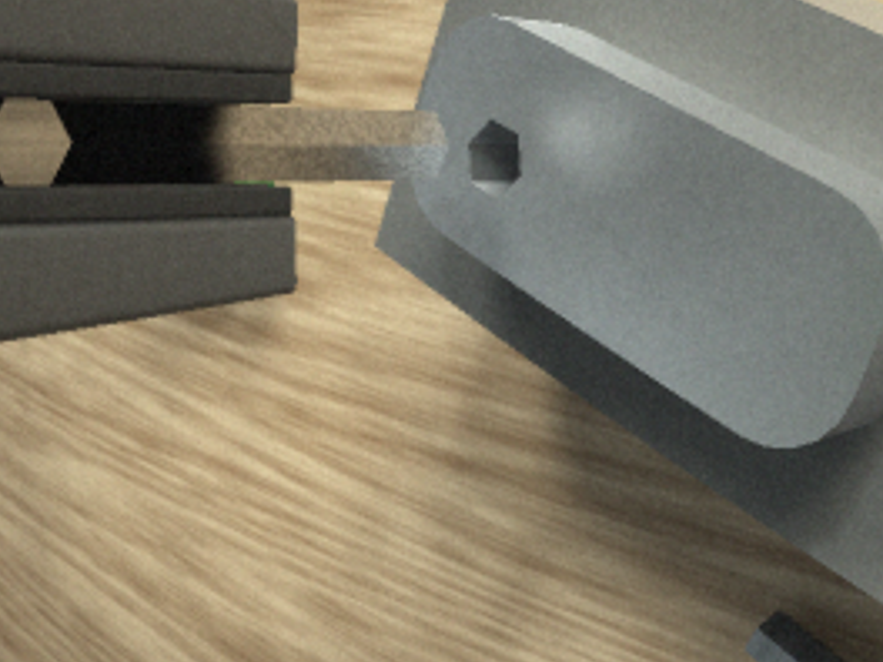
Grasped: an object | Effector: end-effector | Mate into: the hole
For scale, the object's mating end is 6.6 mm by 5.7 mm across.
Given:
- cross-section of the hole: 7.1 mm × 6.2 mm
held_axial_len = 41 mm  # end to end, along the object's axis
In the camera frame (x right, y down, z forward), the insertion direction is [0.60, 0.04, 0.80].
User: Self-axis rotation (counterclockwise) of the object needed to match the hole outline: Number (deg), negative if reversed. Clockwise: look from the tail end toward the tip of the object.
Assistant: -23

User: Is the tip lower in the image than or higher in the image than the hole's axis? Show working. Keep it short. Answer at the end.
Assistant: Tip at [427, 145], hole at [494, 159]
Gap along the axis ≈ 5.9 mm
Pushed straight in, it lands at [476, 146]
Its miss has a component of 12.2 px up in the image
Scale that way ≈ 11.41 px/mm
Offset = 12.2 / 11.41 = 1.1 mm
Final answer: higher

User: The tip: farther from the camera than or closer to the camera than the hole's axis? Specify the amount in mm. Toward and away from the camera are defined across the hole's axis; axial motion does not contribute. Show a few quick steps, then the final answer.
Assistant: Tip at [427, 145], hole at [494, 159]
Gap along the axis ≈ 5.9 mm
Pushed straight in, it lands at [476, 146]
Its miss has a component of 17.9 px farther from the camera
Scale that way ≈ 8.0 px/mm
Offset = 17.9 / 8.0 = 2.2 mm
Final answer: 2.2 mm farther

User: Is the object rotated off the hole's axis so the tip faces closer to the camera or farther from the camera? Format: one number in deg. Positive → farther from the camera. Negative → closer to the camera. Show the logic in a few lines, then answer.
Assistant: If it were straight, the object would be seen about 48° from end-on
It's seen about 50° from end-on
Its tail end leans 50 - 48 = 2° farther from the camera, so its tip points closer to the camera
Final answer: -2

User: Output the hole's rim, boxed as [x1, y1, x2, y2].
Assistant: [468, 120, 520, 197]

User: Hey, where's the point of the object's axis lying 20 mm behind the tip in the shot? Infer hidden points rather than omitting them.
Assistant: [226, 144]

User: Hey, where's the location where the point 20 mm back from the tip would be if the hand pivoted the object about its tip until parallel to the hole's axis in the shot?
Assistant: [232, 140]
